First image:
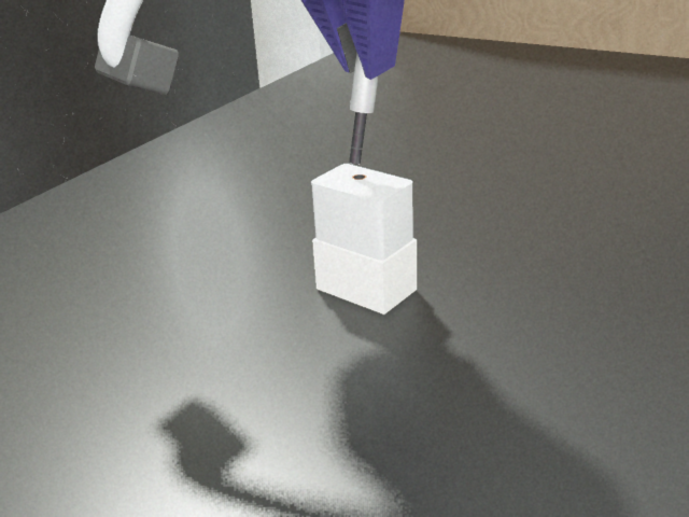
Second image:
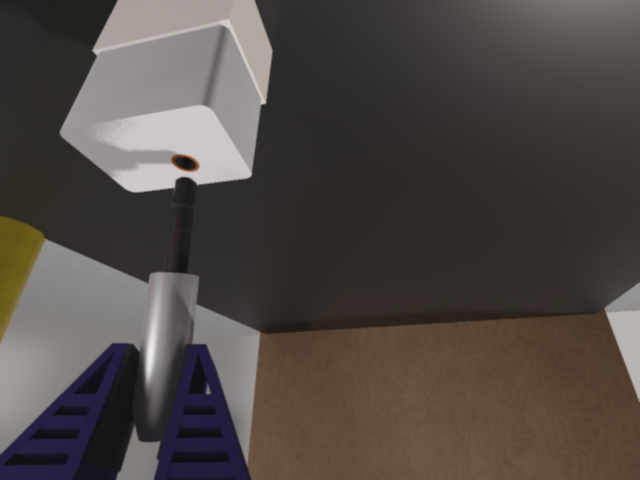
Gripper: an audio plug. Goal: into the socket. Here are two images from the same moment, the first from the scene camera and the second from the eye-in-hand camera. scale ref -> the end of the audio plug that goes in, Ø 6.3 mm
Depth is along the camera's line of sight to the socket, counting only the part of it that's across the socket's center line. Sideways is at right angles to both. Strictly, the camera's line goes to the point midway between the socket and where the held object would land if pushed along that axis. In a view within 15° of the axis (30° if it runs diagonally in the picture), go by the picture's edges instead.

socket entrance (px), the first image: [359, 176]
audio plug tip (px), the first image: [354, 164]
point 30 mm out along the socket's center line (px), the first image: [356, 125]
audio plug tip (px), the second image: [186, 179]
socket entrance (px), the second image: [185, 163]
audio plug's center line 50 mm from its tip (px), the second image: [166, 348]
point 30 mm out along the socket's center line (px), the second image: [164, 246]
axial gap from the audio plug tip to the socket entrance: 7.4 mm
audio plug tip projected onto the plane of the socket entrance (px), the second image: [190, 160]
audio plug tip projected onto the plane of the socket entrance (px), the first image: [355, 176]

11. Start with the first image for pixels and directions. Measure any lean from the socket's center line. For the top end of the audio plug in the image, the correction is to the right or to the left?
left

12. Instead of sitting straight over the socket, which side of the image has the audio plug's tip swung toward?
Left

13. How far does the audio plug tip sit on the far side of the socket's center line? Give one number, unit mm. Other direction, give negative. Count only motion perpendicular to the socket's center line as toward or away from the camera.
0.9

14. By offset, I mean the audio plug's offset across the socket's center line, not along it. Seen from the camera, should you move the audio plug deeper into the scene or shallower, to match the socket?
Shallower

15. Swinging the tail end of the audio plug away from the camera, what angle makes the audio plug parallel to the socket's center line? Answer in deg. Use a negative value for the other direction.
-9

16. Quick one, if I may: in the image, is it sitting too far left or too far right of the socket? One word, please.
left

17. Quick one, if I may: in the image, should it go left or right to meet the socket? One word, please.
right

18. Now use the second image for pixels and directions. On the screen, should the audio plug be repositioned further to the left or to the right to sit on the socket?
It should be repositioned further to the left.

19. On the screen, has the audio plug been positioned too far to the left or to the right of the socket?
It has been positioned too far to the right.
